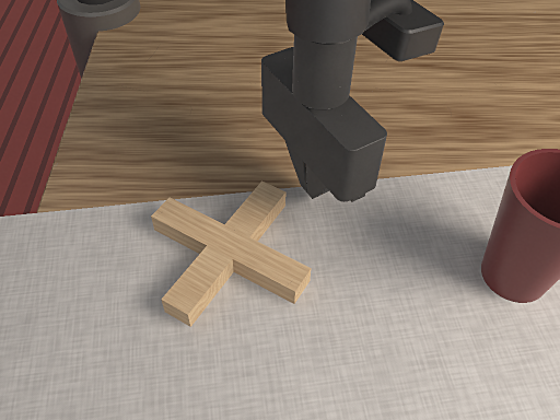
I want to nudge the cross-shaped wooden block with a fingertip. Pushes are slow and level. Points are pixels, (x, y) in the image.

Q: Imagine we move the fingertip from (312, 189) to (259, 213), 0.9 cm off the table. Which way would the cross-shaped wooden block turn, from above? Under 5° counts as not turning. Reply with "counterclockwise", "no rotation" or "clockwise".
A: counterclockwise
